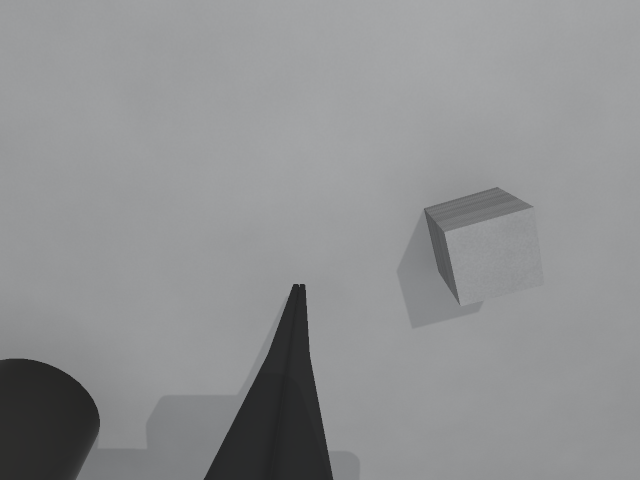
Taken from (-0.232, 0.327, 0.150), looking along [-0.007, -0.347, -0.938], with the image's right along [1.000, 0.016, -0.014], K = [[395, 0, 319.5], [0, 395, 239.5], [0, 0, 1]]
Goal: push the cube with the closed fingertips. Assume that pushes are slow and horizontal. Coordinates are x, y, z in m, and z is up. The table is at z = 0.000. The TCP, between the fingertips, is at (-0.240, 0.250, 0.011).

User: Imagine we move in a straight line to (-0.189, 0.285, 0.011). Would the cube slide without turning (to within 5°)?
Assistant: No.
